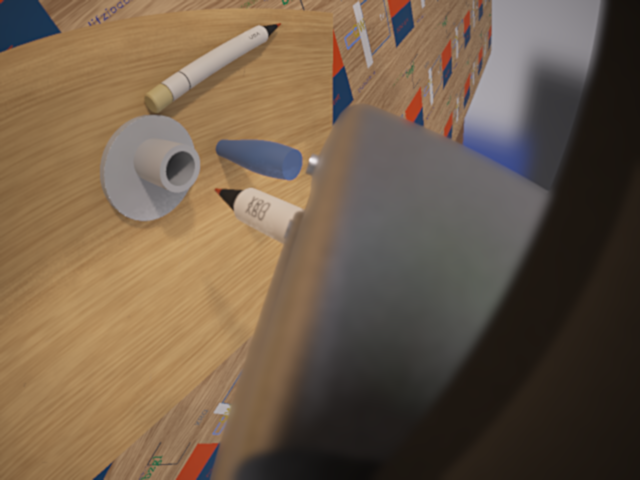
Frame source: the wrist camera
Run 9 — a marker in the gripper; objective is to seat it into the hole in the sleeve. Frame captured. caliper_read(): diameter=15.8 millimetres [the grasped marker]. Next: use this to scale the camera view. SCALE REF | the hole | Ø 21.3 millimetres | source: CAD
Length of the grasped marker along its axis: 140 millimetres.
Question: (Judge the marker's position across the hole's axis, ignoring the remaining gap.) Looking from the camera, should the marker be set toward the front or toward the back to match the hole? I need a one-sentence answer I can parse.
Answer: It should be set toward the back.
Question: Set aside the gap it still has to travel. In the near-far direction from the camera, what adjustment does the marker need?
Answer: Move it farther from the camera.
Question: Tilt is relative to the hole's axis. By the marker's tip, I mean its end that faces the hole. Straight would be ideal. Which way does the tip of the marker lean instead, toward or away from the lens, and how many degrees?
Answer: Away from the lens, 5°
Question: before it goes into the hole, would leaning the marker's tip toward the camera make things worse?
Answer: no
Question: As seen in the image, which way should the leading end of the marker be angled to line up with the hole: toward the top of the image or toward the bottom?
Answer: bottom
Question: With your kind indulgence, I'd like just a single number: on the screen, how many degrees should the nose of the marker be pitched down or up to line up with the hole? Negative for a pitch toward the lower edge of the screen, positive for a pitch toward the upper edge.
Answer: -3°
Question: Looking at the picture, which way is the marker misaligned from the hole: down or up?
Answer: Down
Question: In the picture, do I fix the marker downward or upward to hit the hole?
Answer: Fix it upward in the picture.
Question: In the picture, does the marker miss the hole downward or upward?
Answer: It misses downward in the picture.
